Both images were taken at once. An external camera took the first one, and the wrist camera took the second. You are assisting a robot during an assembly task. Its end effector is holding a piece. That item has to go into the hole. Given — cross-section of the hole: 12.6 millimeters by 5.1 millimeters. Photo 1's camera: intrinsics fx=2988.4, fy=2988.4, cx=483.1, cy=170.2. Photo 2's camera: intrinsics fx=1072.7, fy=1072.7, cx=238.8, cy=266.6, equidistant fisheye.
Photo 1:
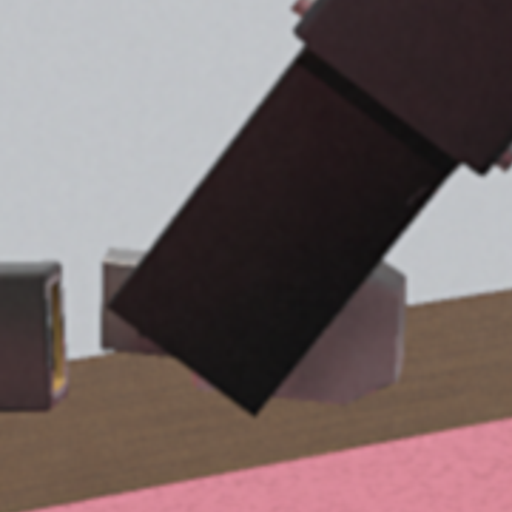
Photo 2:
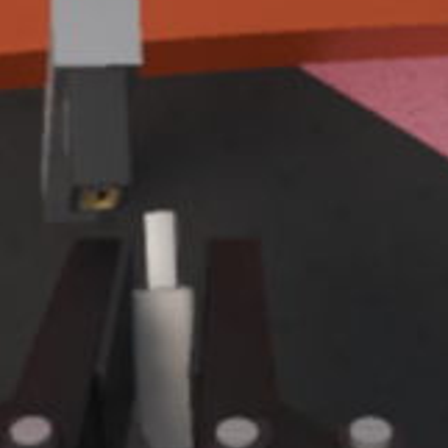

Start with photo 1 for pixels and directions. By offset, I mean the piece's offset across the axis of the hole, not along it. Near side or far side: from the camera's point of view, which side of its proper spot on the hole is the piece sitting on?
Far side
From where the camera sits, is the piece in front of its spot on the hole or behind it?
behind
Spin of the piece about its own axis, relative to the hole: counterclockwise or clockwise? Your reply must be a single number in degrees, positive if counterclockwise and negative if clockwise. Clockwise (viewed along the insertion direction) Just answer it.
11.8
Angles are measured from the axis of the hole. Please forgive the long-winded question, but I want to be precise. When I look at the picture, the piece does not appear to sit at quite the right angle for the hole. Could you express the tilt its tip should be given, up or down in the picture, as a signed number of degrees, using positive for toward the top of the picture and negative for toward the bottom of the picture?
-6.4°
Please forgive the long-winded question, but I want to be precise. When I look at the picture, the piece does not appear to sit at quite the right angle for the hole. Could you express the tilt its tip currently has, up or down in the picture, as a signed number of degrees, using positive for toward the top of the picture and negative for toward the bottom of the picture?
+6.4°
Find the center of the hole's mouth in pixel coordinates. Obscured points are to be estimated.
(56, 335)
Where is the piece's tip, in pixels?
(104, 298)
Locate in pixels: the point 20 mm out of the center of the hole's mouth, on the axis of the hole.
(222, 333)
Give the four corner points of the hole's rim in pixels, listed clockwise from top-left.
(48, 286), (59, 279), (64, 383), (54, 392)
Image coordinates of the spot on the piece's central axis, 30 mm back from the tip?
(346, 323)
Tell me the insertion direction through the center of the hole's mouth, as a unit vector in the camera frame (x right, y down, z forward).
[-0.99, 0.02, 0.11]
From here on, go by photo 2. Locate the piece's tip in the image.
(162, 215)
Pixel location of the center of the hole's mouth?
(98, 199)
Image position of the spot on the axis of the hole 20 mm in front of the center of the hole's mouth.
(105, 322)
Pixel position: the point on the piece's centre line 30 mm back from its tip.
(171, 404)
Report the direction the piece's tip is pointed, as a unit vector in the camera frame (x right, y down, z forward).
[-0.05, -1.00, 0.05]
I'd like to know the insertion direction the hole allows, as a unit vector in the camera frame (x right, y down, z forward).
[-0.07, -0.98, 0.16]
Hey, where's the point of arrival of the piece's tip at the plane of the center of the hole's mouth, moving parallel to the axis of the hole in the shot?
(160, 193)
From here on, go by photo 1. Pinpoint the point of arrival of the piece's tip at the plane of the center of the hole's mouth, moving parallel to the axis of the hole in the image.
(75, 299)
